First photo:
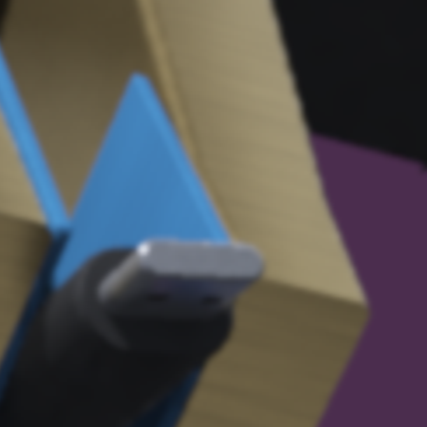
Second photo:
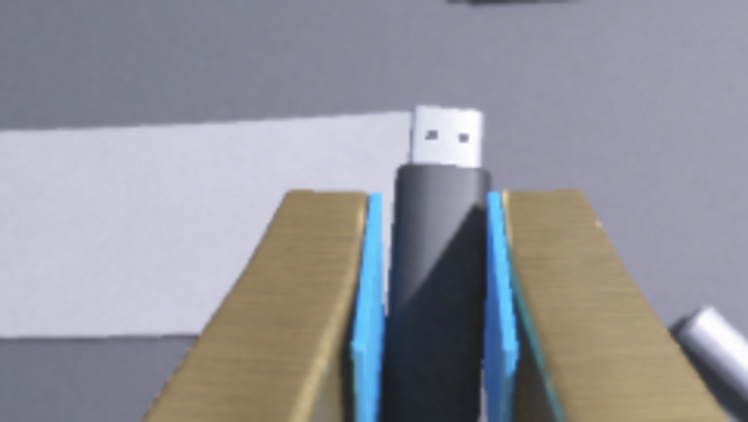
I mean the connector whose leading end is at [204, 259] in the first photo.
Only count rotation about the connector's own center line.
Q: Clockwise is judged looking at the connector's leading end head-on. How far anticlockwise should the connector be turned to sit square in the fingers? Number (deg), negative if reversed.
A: -9
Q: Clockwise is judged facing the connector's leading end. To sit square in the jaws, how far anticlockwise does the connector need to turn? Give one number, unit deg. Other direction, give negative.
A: -9
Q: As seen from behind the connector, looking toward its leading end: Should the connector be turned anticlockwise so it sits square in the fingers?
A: Yes
